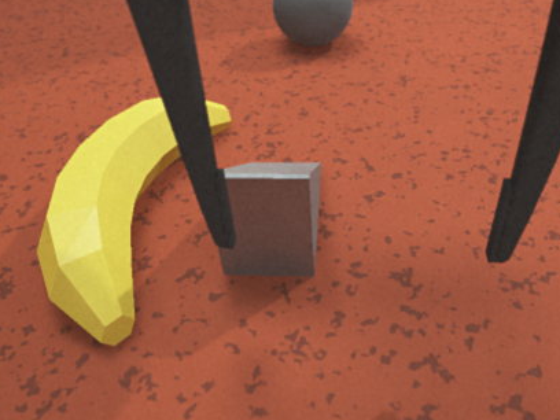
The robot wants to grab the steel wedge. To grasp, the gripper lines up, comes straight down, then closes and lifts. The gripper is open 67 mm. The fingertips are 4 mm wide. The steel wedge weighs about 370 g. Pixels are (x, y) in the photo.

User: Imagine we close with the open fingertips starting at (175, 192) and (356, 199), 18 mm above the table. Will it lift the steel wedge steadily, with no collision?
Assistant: Yes
